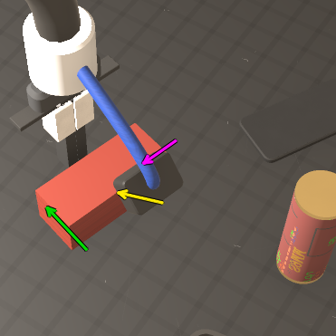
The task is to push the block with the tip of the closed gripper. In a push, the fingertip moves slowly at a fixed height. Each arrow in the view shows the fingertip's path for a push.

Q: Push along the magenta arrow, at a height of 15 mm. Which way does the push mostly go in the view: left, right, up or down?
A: left

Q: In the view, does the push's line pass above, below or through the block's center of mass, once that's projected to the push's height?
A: Through it

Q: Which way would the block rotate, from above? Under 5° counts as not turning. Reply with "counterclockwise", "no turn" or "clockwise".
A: no turn
